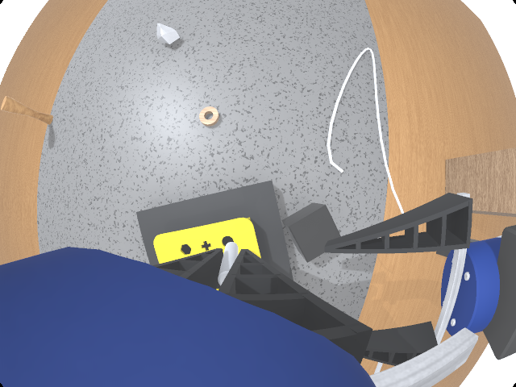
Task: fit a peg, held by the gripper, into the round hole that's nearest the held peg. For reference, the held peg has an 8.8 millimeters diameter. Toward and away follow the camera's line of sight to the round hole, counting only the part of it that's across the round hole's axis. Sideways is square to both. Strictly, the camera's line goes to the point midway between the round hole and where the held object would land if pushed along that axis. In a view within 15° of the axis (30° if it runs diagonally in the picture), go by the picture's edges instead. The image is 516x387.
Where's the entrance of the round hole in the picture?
(227, 241)
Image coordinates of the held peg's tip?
(231, 247)
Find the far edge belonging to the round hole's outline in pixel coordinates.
(225, 247)
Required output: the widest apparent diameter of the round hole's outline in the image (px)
12
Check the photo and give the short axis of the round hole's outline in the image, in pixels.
11
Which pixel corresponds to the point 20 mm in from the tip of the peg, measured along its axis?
(230, 256)
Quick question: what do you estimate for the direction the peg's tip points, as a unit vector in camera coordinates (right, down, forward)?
[-0.10, -0.01, 1.00]
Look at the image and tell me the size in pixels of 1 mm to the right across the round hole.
1.3
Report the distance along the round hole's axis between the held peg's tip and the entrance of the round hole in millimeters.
Hard to tell at this size: about 20 to 37 mm. A closer look would help.
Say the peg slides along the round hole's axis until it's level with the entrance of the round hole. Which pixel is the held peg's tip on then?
(234, 240)
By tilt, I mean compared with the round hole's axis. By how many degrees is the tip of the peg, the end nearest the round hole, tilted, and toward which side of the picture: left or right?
4.0° to the left
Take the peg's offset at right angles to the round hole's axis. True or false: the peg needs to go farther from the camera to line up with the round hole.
True
